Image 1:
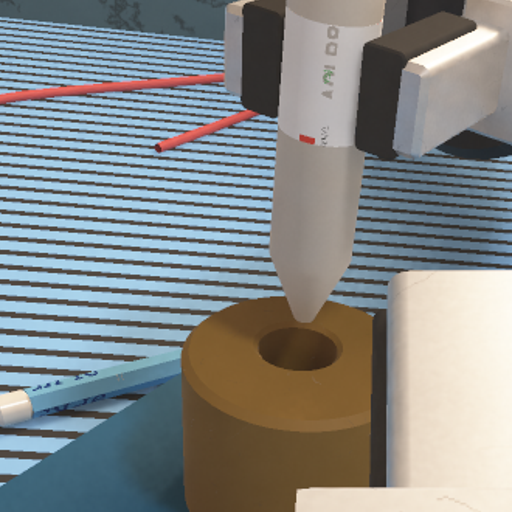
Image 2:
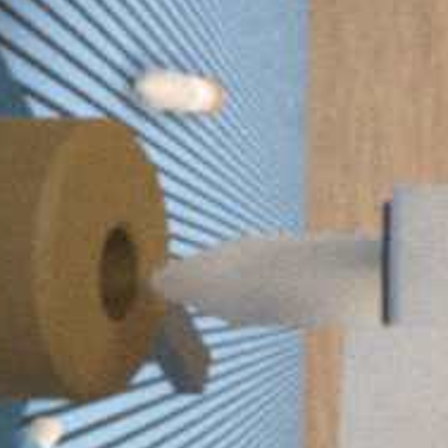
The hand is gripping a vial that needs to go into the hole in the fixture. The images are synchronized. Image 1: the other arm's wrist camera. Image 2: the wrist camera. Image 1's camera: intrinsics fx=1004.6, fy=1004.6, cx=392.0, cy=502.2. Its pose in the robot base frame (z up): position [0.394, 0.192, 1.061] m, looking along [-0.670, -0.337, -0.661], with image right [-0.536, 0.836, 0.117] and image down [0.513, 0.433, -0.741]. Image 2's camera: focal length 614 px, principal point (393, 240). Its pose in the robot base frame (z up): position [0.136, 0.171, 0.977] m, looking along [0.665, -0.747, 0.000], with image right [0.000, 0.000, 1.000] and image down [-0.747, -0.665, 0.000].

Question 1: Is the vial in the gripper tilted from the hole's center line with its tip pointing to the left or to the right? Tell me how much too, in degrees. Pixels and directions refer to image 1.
1.6° left

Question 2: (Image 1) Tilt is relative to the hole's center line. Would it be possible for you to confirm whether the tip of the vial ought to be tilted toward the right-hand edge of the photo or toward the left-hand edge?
It ought to be tilted toward the right-hand edge.

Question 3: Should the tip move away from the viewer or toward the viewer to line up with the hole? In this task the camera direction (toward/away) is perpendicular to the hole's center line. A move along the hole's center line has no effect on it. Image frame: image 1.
Toward

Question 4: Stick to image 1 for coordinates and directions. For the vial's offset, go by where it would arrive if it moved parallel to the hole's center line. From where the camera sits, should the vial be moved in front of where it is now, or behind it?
in front

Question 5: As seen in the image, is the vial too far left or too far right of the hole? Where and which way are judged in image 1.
Too far right

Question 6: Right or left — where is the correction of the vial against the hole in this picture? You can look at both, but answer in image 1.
Left
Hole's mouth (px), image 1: (298, 345)
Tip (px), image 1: (303, 317)
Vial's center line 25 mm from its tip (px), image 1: (313, 225)
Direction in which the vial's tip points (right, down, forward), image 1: [-0.15, 0.73, 0.66]
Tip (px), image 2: (156, 281)
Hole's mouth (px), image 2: (124, 274)
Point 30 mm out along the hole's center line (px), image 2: (266, 274)
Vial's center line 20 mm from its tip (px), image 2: (251, 280)
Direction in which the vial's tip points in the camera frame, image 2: [-1.00, 0.01, 0.03]
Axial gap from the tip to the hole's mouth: 7.2 mm
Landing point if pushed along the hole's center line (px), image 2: (121, 281)
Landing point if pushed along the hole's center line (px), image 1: (302, 342)
